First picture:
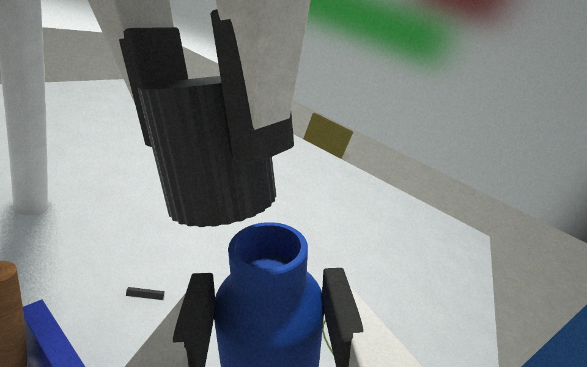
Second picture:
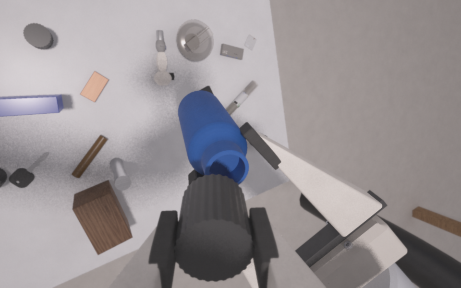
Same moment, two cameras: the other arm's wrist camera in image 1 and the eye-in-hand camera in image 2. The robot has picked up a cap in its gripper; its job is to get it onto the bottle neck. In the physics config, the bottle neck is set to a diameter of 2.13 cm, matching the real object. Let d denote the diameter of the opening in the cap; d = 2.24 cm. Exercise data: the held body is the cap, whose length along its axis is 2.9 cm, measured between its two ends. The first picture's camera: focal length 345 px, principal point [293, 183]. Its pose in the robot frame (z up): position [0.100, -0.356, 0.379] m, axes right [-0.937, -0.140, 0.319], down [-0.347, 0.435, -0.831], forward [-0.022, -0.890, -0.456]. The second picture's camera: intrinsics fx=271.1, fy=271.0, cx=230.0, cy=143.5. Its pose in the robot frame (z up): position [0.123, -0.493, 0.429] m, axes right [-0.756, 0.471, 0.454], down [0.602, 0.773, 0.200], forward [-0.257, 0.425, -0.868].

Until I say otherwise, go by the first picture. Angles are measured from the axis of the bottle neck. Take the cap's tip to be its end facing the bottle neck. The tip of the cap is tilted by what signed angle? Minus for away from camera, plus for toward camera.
+9.5°
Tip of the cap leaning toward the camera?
Yes
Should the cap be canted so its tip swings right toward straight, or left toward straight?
Left
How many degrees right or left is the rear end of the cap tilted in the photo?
4.9° left.
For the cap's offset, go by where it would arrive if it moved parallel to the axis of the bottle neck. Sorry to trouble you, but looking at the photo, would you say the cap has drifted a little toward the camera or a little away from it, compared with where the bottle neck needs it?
away
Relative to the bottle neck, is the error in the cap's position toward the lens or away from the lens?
Away from the lens
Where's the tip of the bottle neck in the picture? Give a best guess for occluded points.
[268, 245]
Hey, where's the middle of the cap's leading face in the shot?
[223, 201]
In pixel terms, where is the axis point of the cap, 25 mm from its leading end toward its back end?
[205, 99]
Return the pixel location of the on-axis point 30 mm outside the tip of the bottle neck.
[266, 141]
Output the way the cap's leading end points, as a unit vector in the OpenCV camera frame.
[0.09, 0.93, 0.36]
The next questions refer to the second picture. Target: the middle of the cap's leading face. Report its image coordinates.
[213, 201]
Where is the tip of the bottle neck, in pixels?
[227, 171]
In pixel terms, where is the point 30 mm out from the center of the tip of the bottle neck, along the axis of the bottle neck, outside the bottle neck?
[246, 211]
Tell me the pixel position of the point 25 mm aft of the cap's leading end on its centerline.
[214, 243]
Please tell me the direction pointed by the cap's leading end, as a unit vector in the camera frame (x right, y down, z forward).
[-0.07, -0.38, 0.92]
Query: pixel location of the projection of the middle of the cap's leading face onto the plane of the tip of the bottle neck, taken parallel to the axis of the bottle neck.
[208, 184]
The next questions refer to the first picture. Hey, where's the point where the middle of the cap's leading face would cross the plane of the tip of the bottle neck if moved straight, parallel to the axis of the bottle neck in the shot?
[227, 242]
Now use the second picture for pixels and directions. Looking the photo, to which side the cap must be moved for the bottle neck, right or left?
Right
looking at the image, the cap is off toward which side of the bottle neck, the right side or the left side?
the left side
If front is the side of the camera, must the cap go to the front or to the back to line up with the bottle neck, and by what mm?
To the front, 3.0 mm.
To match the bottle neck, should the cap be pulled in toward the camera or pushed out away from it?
Pulled in
